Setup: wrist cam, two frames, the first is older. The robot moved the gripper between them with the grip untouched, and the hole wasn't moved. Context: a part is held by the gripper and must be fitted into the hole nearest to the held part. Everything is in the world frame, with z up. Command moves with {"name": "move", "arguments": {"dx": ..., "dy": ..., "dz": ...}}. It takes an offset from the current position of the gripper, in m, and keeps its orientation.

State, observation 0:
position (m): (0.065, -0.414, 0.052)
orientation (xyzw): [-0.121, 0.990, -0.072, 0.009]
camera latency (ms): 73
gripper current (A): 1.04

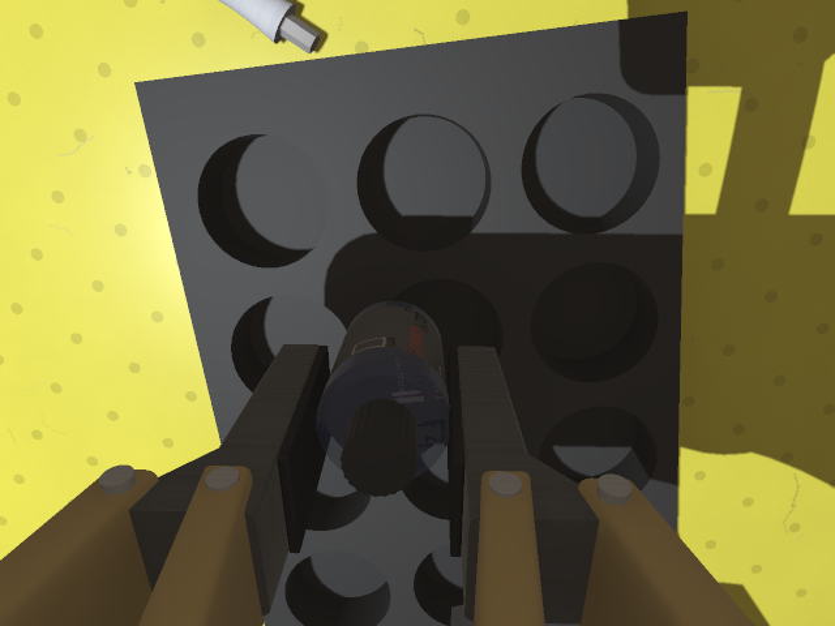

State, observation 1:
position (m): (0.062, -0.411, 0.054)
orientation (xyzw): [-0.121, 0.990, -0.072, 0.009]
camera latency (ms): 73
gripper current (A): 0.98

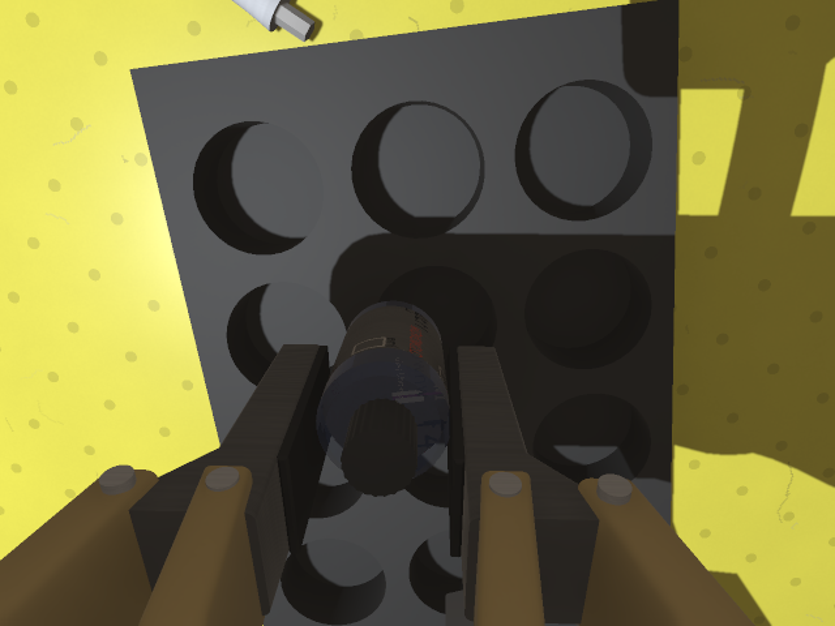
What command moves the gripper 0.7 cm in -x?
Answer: {"name": "move", "arguments": {"dx": -0.007, "dy": 0.000, "dz": 0.000}}
